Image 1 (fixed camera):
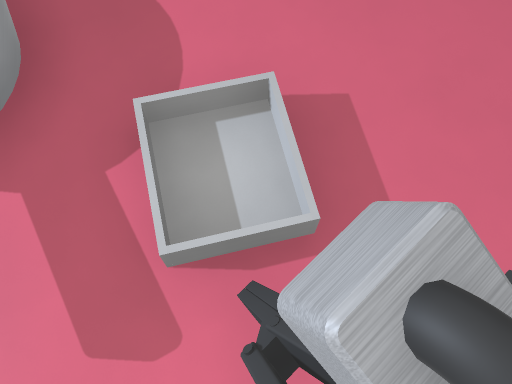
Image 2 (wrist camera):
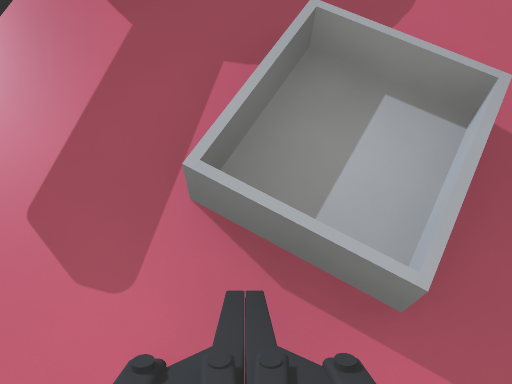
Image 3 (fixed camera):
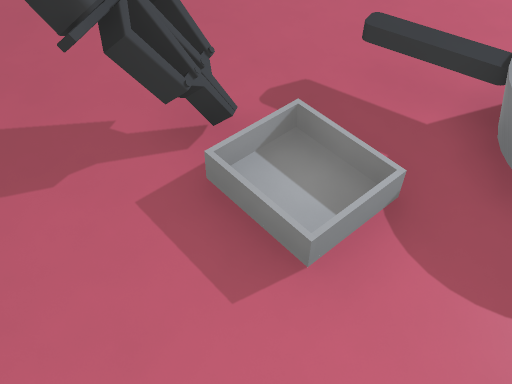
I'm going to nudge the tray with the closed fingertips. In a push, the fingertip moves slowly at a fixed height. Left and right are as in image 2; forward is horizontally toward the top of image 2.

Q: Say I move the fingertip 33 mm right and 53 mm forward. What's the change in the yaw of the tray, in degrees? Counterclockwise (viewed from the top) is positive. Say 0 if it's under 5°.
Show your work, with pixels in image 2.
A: The push goes from (244, 322) to (339, 167).
In image 2, it goes mostly up.
The center of mass is at (349, 142). Projected to the push's height, it's at (351, 138).
The push's line passes through the center of mass.
Pushing up, through the center of mass, slides it with almost no turn.
Answer: 0

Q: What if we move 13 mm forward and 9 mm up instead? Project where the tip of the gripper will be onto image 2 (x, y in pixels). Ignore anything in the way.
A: (245, 270)
